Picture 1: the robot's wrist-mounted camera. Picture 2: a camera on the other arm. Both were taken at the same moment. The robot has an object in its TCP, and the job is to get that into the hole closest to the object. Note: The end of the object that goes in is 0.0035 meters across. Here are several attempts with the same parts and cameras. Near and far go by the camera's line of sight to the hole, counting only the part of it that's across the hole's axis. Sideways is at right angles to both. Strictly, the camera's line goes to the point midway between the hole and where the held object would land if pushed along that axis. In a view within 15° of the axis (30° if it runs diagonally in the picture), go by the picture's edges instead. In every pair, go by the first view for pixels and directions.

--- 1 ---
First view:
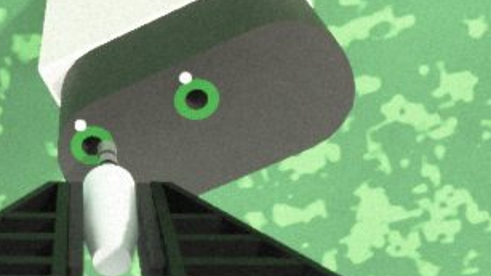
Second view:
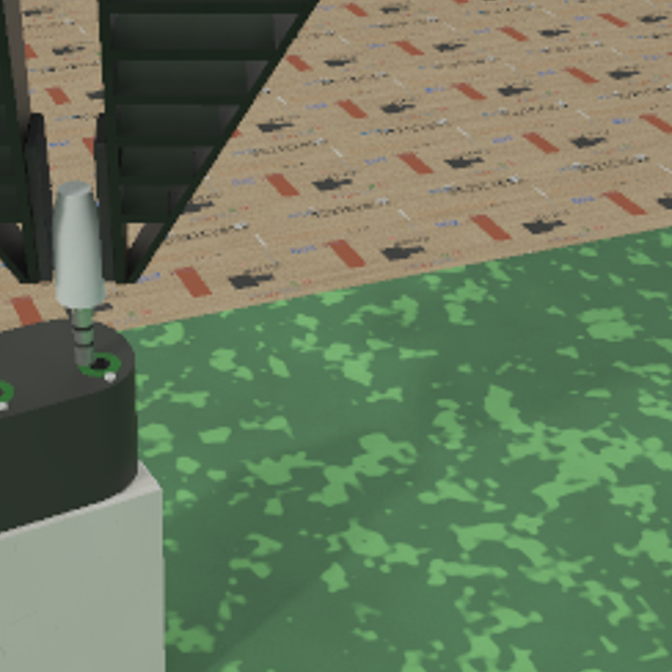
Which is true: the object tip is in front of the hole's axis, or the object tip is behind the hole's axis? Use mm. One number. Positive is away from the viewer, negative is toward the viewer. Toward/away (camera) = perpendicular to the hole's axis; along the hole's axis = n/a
0.3
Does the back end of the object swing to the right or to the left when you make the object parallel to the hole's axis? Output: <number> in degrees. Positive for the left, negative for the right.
0.0
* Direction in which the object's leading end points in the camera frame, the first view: [0.02, -0.43, 0.90]

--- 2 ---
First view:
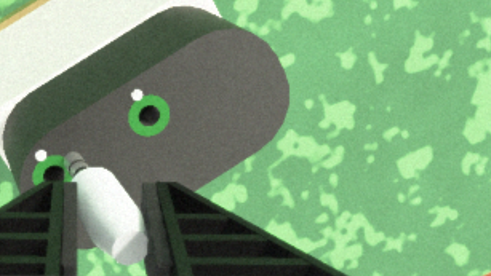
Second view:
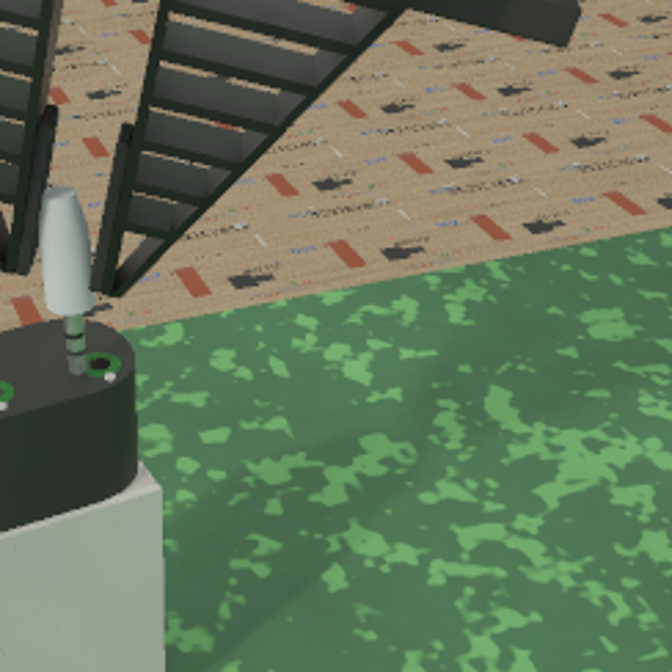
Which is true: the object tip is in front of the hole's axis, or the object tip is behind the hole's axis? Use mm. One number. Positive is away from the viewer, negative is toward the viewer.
-1.1
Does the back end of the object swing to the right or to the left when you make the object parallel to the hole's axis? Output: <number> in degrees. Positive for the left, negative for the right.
1.4
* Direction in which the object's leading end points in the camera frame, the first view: [-0.25, -0.30, 0.92]

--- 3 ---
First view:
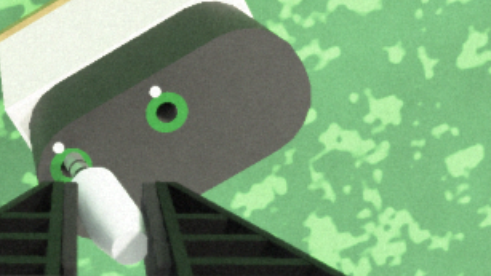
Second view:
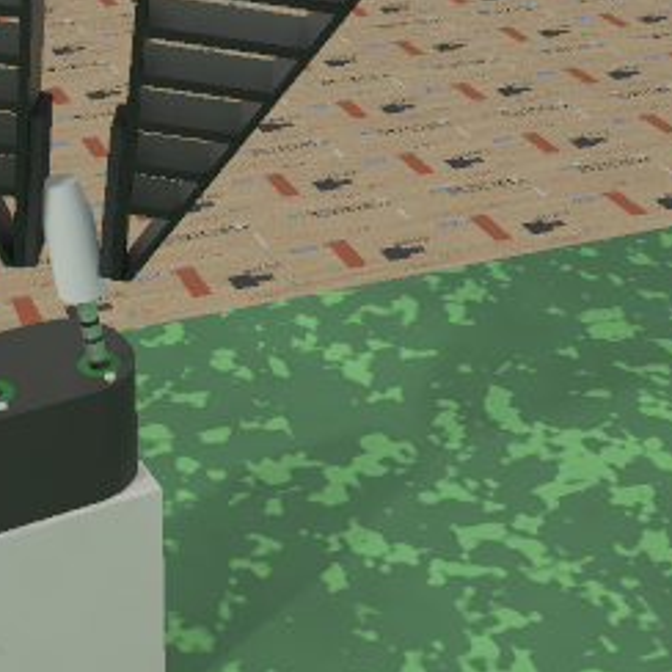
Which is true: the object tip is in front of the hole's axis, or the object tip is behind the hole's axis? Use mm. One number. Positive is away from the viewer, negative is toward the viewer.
-2.8
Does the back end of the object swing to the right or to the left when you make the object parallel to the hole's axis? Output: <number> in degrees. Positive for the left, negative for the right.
7.3
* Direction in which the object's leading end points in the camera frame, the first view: [-0.24, -0.30, 0.92]
